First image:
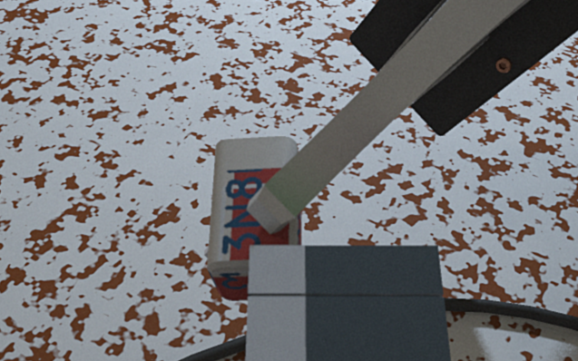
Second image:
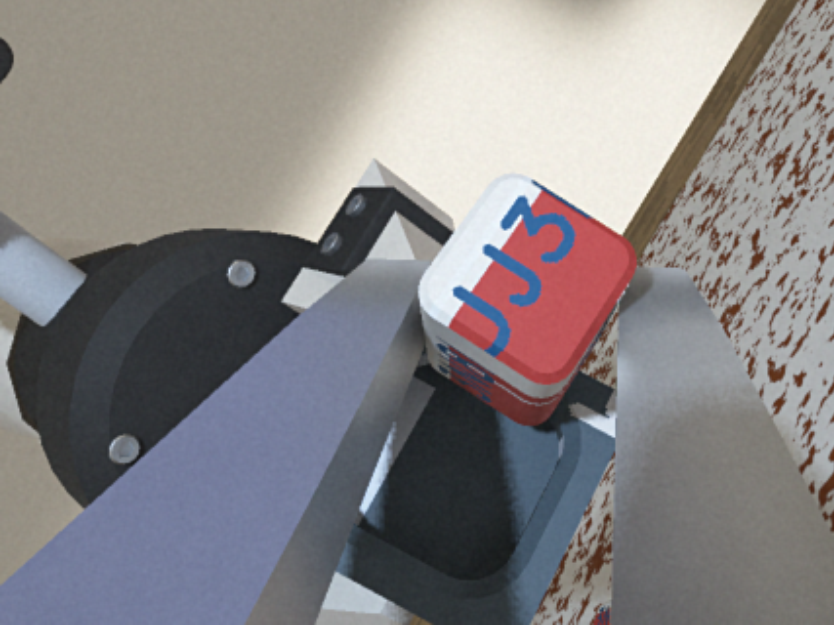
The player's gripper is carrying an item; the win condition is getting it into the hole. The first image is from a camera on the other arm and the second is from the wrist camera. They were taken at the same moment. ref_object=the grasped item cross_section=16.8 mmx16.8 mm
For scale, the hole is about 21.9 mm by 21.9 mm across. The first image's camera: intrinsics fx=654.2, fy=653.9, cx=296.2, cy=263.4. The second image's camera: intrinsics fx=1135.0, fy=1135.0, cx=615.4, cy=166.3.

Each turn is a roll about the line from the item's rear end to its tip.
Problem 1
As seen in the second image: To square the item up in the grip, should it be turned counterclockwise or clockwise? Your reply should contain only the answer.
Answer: counterclockwise

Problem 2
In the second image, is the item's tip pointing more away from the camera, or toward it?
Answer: away

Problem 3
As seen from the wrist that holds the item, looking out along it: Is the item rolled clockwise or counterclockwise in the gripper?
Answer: clockwise

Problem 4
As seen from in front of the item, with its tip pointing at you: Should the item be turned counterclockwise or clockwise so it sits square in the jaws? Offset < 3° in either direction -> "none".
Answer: clockwise
